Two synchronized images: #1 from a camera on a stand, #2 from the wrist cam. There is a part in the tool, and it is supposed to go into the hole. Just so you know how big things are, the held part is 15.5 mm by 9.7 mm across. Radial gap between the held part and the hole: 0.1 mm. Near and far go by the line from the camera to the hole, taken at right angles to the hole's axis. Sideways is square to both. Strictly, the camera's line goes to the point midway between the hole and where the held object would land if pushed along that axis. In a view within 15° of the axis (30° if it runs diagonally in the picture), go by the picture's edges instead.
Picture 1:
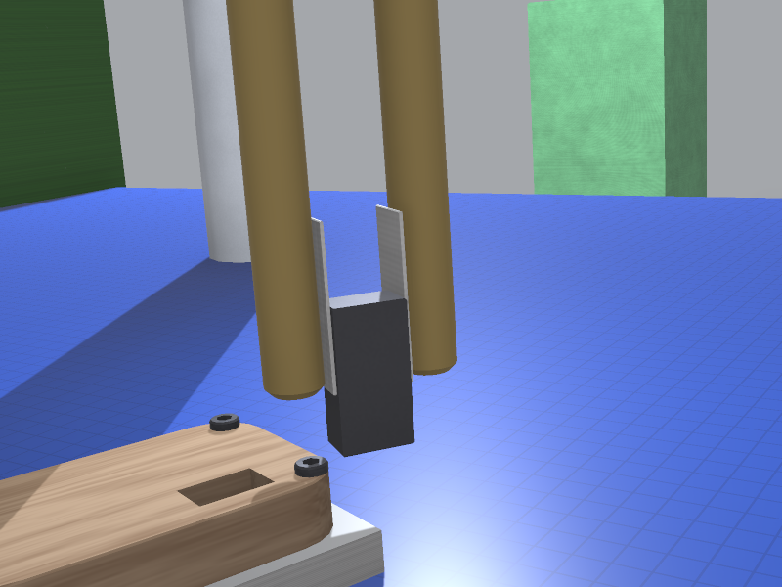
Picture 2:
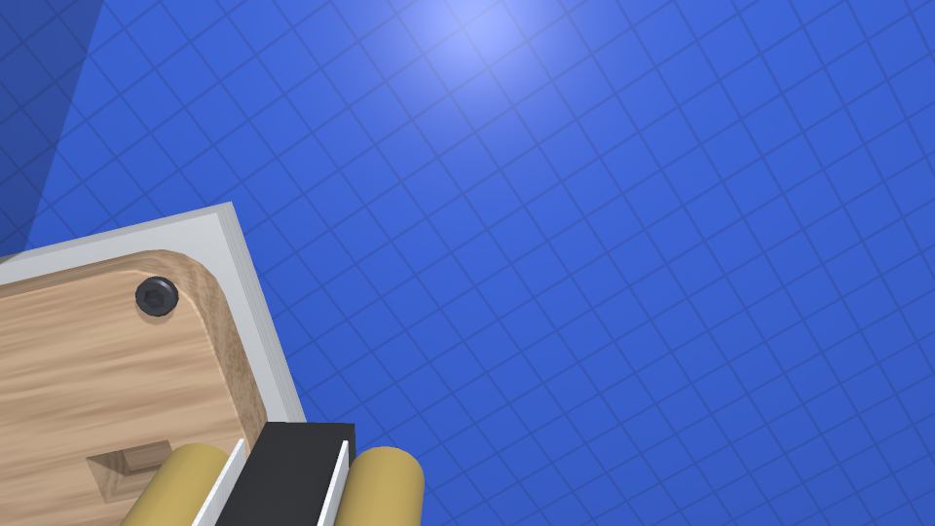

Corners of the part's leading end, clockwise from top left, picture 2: (266, 420), (355, 422), (356, 470), (270, 468)
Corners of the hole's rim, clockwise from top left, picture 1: (176, 490), (249, 467), (274, 482), (199, 506)
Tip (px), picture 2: (312, 445)
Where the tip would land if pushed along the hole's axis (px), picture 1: (371, 444)
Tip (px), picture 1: (371, 443)
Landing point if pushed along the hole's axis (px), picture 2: (312, 445)
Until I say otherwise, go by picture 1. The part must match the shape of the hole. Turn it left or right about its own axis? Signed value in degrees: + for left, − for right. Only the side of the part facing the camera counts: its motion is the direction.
-15
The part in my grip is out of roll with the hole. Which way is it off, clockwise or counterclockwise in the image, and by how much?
Clockwise, by 15°.
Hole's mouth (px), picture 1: (225, 486)
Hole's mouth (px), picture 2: (136, 472)
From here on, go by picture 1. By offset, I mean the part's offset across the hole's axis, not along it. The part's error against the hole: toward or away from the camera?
Away
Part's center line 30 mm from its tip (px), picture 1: (361, 301)
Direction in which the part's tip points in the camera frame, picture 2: [0.01, -0.30, 0.95]
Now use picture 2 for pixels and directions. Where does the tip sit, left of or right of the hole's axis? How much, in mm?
Right, 24.6 mm
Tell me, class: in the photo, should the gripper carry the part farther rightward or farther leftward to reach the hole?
It should carry it farther leftward.
